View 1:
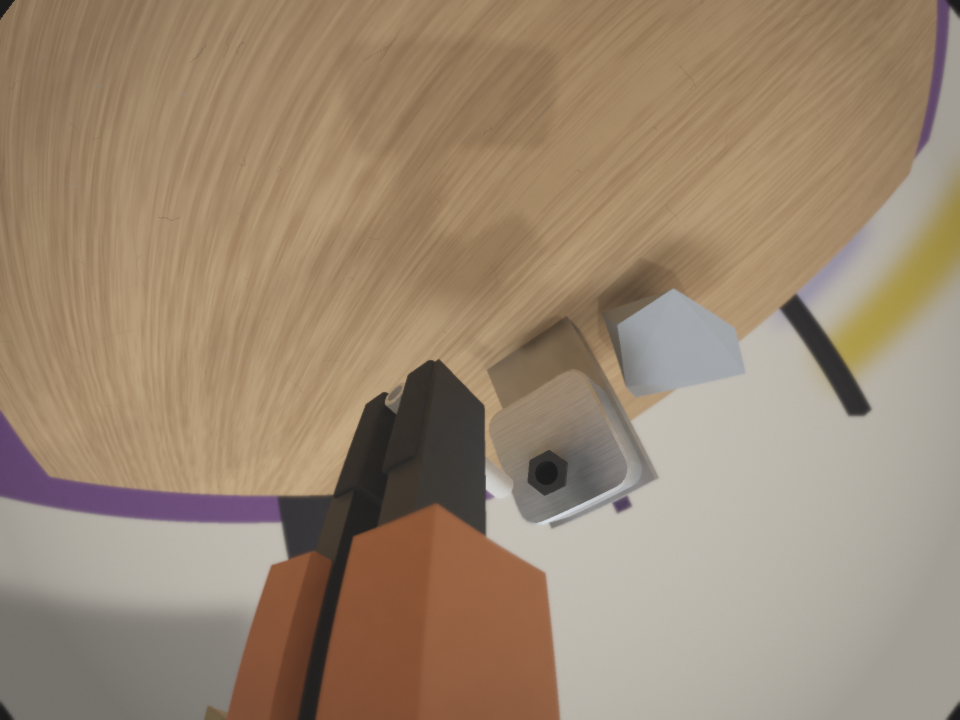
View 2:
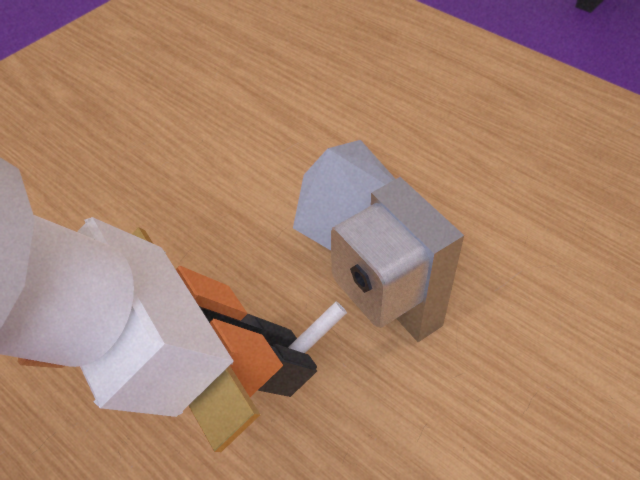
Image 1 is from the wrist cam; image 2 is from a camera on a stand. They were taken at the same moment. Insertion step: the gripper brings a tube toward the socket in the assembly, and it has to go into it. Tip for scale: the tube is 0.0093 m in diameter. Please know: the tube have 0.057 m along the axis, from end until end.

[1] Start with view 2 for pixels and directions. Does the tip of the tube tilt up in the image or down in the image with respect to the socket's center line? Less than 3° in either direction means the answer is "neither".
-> Up

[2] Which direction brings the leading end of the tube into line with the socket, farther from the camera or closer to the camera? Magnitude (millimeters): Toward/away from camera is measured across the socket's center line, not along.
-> 6.5 mm farther

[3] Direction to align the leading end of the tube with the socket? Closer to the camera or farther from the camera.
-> Farther

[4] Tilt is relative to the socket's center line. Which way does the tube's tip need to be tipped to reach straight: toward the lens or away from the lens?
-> Away from the lens, by 29°.

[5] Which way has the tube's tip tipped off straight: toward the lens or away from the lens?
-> Toward the lens, by 29°.
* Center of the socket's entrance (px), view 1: [546, 472]
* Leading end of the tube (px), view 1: [503, 487]
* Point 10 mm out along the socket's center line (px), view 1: [536, 472]
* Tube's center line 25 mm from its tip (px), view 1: [461, 452]
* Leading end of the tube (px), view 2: [341, 307]
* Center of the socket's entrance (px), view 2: [359, 279]
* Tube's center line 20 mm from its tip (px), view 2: [316, 330]
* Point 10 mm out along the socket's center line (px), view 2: [346, 287]
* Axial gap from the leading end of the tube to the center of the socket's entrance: 21.2 mm
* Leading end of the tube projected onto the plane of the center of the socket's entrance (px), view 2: [370, 289]
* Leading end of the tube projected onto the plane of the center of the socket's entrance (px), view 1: [527, 486]

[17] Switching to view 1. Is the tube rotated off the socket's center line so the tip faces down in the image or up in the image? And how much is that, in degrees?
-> 29° down

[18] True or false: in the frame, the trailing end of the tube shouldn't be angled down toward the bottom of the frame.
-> False

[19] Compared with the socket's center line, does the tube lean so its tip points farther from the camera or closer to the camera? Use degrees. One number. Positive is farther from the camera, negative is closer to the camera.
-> -12

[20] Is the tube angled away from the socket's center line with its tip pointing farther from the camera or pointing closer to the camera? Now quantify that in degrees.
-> 12° closer
